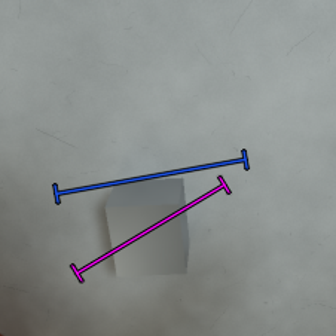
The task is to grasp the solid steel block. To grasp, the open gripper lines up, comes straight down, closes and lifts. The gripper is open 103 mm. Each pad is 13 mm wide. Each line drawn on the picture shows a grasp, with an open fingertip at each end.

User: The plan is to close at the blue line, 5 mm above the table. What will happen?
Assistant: It slips out as the fingers close.
